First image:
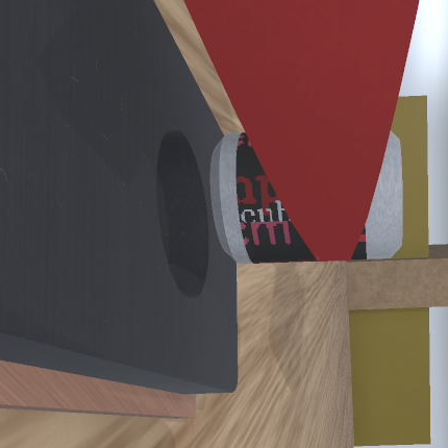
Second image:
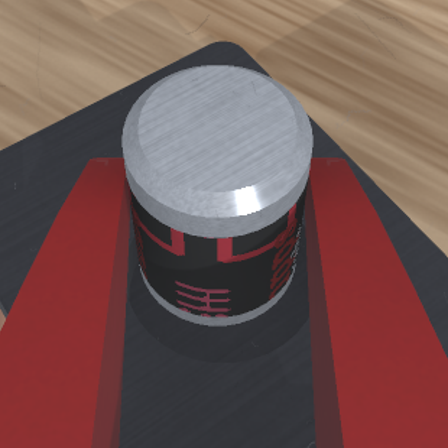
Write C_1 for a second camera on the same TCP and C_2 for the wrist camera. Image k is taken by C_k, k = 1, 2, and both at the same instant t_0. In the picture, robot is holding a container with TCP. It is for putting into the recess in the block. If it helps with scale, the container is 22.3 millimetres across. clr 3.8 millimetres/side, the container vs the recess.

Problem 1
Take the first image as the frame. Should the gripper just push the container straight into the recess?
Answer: Yes. It's lined up and straight, so push it straight in.
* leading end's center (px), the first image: (224, 200)
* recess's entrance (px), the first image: (186, 216)
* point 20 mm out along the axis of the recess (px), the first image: (296, 212)
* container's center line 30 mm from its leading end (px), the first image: (392, 194)
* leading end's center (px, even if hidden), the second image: (217, 259)
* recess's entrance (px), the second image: (222, 268)
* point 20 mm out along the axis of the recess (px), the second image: (223, 196)
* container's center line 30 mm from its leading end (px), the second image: (217, 132)
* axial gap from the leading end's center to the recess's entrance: 7.3 mm
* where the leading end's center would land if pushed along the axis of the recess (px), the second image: (217, 282)
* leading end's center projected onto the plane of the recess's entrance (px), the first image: (183, 202)
